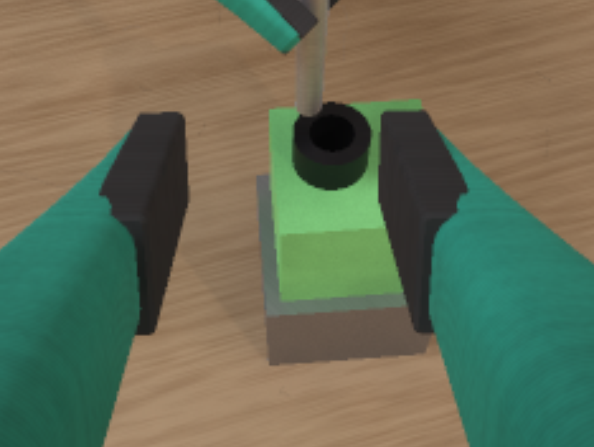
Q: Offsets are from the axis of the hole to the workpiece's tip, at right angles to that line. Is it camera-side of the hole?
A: No.
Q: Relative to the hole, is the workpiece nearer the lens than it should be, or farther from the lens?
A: Farther
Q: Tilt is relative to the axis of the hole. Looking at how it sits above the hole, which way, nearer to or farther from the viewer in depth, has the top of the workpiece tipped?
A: Toward the viewer
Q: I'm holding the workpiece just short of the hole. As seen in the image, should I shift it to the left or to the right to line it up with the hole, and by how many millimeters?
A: To the right, 7 mm
